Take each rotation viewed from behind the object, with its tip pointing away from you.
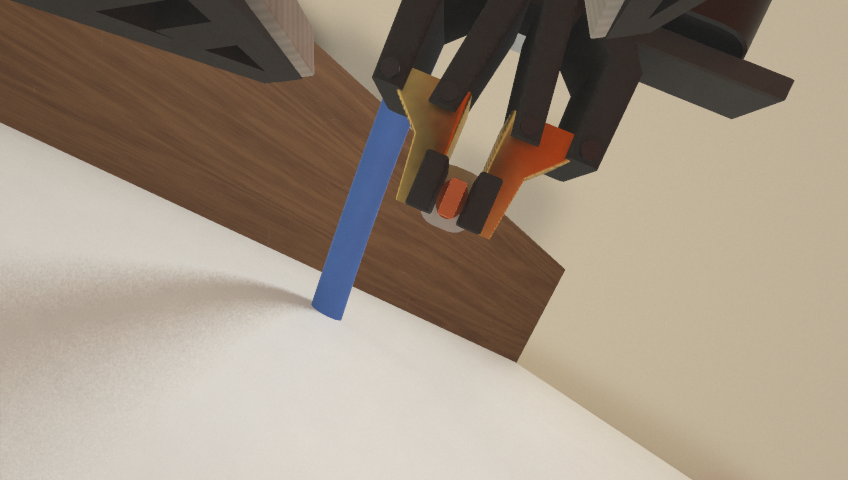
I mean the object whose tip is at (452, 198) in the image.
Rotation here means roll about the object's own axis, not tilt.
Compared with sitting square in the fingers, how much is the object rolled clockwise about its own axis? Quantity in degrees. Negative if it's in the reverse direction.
0
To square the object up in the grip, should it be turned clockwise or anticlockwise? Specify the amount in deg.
0 degrees
